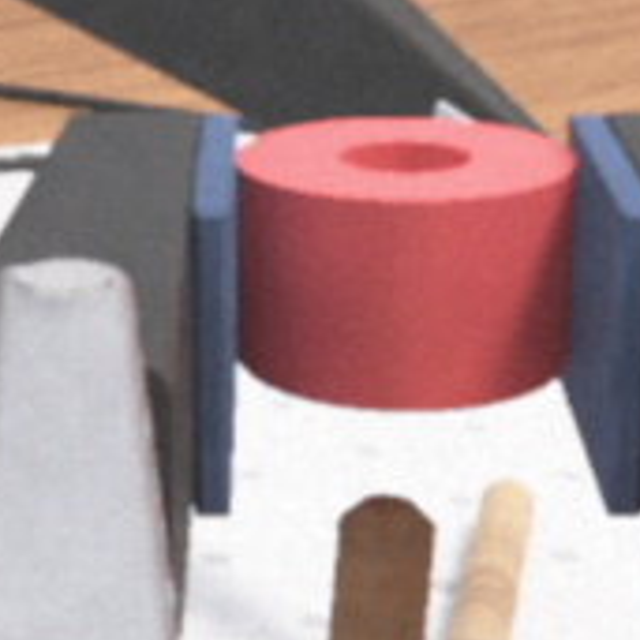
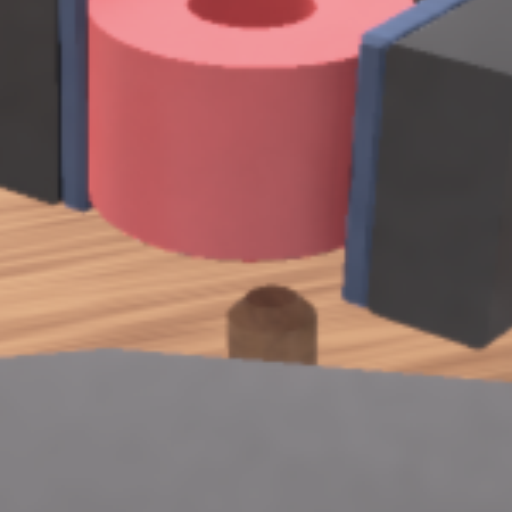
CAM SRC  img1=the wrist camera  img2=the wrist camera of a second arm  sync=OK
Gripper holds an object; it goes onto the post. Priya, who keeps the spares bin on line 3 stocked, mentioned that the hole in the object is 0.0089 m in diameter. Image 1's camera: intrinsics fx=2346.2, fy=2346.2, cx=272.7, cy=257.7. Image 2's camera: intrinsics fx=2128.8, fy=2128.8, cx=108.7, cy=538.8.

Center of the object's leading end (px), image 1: (401, 358)
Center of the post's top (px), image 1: (389, 504)
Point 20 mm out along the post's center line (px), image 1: (416, 219)
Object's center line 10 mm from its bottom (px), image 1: (404, 215)
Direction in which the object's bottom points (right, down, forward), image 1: [0.00, 0.96, 0.28]
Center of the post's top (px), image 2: (271, 296)
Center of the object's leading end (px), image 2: (244, 193)
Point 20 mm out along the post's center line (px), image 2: (267, 37)
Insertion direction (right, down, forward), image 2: [0.05, 0.85, 0.52]
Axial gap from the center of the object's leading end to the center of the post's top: 9 mm
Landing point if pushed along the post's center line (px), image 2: (246, 311)
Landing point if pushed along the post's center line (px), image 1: (389, 487)
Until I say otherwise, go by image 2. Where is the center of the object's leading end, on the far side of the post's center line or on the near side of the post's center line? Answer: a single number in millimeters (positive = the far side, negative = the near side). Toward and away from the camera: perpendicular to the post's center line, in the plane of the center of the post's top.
-2
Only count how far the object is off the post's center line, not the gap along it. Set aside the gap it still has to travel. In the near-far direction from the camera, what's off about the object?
It's too near the camera.
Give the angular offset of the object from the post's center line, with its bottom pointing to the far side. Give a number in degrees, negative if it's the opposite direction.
2.7
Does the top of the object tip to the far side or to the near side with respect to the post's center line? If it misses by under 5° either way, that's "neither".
neither
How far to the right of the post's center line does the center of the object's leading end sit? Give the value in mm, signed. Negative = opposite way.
-2
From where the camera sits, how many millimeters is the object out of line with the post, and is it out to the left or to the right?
2 mm, to the left
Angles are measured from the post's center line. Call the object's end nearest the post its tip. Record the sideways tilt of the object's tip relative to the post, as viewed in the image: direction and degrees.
Left, 3.3°
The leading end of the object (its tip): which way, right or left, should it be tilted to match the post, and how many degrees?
Right, 3.3°
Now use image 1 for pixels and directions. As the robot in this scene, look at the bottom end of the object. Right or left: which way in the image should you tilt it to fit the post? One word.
left
